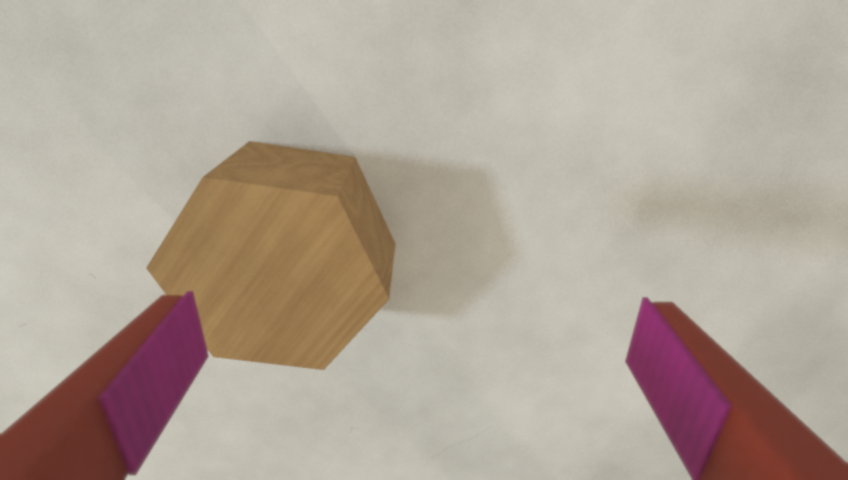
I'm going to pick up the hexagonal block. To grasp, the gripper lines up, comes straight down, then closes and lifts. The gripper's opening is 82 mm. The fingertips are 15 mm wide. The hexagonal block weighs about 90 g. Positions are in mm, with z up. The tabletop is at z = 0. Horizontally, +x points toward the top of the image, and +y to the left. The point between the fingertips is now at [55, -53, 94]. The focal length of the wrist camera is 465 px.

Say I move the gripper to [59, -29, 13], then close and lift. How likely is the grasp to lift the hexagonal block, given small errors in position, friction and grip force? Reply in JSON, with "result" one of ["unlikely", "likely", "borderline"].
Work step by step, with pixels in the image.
Open fingertips: [230, 171] and [470, 175]
Their height above the table: 13 mm
Way in: a finger hits the hexagonal block at [192, 194].
Answer: {"result": "unlikely"}

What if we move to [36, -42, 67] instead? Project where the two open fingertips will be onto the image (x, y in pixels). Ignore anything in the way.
[218, 321] and [535, 325]

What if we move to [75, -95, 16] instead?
[424, 125] and [678, 129]
